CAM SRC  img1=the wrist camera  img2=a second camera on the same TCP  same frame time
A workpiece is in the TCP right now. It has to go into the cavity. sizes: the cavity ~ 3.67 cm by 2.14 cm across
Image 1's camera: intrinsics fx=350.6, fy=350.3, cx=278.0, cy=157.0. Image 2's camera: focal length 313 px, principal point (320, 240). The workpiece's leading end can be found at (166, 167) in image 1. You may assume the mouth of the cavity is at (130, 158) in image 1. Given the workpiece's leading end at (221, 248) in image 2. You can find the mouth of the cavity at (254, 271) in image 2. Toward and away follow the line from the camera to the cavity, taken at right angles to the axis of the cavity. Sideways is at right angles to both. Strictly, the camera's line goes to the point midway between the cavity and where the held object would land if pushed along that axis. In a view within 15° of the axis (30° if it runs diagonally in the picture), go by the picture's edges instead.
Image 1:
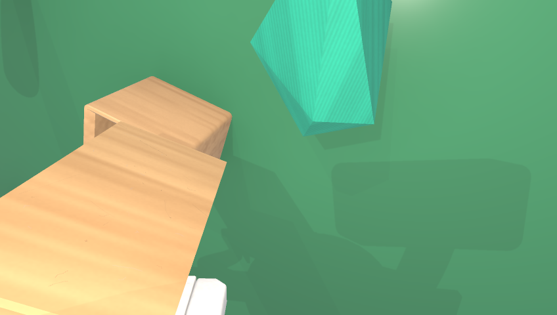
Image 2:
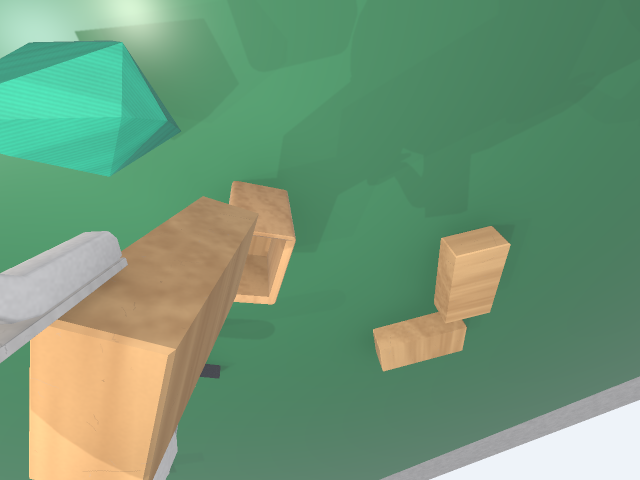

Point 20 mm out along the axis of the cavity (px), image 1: (92, 185)
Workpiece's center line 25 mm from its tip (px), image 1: (139, 204)
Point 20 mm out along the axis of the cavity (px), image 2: (254, 305)
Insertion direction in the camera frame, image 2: [-0.17, -0.62, 0.77]
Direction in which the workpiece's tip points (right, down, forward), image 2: [-0.01, -0.36, 0.93]
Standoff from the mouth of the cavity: 13 mm
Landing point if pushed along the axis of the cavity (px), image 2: (223, 227)
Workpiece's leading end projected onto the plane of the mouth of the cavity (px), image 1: (187, 150)
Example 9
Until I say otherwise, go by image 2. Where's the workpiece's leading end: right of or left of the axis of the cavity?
Left
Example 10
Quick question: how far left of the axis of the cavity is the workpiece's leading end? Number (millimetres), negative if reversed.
13
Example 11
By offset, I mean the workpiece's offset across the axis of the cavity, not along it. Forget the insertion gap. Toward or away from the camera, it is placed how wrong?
Too much toward the camera
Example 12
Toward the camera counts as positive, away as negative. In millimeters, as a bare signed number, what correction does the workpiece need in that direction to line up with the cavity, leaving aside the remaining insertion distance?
-24
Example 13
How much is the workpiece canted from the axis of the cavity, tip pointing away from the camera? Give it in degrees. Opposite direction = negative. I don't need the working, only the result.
16.3
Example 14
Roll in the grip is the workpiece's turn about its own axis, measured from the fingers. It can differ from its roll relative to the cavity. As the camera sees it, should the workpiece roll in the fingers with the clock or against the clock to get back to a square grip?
against the clock
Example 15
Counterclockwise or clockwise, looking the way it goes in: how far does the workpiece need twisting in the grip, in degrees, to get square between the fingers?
counterclockwise, 21.2 degrees
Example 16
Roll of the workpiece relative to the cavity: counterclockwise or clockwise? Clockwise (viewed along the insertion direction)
Clockwise
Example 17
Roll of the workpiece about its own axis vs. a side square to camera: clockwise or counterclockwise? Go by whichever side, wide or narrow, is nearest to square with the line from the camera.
Counterclockwise
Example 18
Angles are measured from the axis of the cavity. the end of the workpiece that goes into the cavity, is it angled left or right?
right
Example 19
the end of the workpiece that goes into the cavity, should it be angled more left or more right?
left
